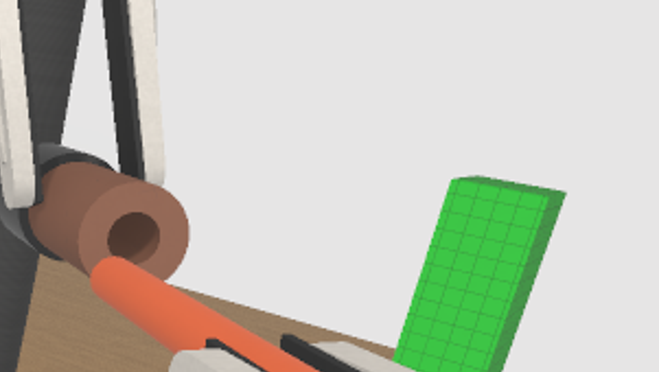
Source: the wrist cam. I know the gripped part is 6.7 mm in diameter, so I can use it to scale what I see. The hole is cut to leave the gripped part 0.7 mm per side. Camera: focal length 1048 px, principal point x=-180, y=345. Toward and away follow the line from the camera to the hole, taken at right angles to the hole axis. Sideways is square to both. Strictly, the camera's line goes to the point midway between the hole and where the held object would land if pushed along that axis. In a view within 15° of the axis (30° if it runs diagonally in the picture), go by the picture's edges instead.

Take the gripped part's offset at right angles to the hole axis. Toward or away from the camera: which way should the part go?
Away from the camera

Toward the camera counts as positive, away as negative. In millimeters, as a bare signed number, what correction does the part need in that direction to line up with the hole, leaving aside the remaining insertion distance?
-2.1

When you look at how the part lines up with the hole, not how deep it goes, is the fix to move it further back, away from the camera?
Yes

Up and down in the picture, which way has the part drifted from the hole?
Down
